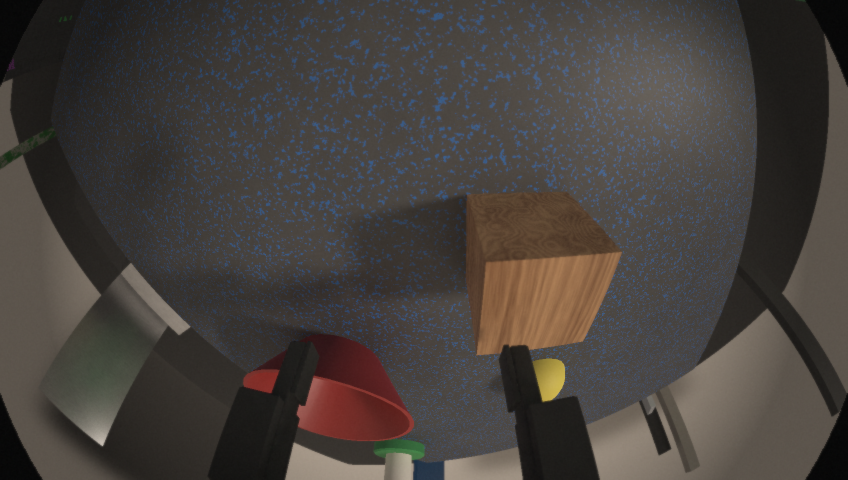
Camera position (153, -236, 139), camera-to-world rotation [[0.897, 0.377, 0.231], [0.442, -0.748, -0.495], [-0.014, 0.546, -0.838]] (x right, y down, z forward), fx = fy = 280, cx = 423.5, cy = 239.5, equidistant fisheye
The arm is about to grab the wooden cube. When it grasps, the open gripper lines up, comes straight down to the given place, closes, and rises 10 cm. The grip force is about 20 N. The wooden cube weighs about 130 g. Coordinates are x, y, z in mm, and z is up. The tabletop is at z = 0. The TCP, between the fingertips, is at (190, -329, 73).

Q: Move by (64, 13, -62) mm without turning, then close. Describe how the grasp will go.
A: It's held firmly, and lifts cleanly.
